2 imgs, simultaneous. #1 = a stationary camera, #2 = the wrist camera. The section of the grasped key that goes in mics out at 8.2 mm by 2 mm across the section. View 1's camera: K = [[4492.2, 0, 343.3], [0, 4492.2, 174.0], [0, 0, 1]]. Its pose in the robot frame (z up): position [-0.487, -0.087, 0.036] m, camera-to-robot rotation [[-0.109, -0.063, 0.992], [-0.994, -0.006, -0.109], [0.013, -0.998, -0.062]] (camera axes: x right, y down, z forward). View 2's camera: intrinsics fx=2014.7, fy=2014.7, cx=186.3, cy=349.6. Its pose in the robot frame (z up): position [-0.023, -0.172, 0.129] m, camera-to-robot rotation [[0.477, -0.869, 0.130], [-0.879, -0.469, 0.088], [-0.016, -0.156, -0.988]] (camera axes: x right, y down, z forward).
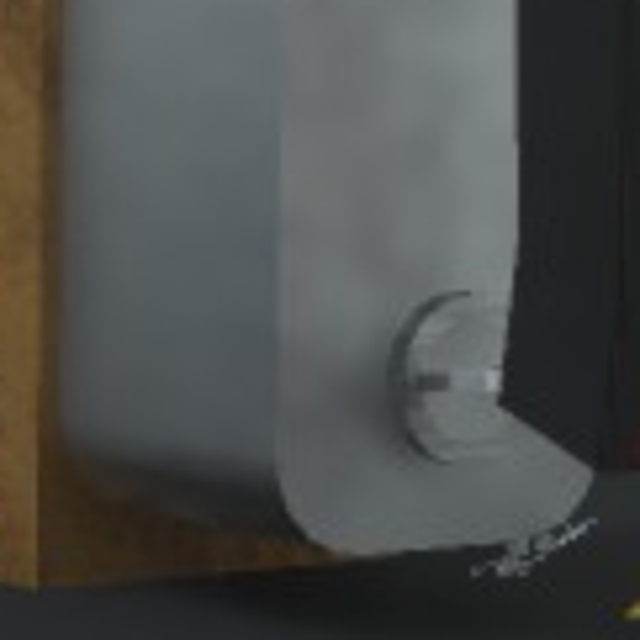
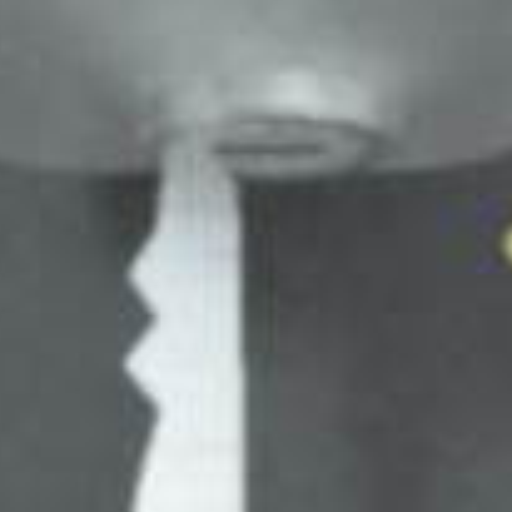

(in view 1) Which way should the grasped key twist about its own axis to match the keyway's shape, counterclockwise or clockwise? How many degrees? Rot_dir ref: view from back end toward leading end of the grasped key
0.9 deg counterclockwise
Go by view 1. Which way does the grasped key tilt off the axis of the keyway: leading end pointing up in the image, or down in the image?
Down
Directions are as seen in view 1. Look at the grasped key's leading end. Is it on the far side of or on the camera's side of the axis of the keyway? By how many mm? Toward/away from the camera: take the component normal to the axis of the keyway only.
7 mm to the camera's side
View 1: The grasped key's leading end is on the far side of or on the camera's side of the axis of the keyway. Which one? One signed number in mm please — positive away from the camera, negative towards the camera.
-7
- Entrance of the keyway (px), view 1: (472, 380)
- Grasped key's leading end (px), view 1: (426, 380)
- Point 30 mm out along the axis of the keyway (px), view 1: (638, 407)
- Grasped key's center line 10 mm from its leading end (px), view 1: (480, 380)
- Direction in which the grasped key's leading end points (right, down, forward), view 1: [-0.58, 0.04, 0.82]
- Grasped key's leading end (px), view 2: (181, 152)
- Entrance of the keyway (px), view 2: (269, 149)
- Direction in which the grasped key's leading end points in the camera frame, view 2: [-0.01, -0.97, 0.25]
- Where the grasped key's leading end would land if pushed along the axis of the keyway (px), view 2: (181, 149)
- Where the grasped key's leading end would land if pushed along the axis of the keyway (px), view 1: (425, 380)
